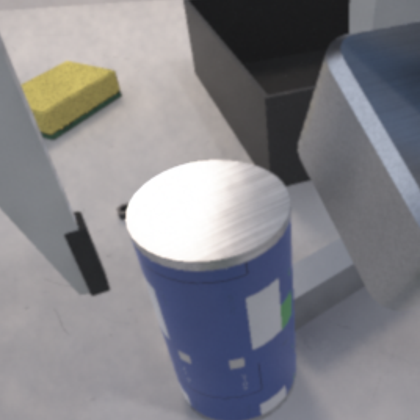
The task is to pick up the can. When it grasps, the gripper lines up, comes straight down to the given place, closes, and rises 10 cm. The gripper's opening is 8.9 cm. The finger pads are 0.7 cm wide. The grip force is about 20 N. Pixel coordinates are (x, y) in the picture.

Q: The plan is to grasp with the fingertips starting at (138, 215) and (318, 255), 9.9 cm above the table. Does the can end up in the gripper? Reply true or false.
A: true
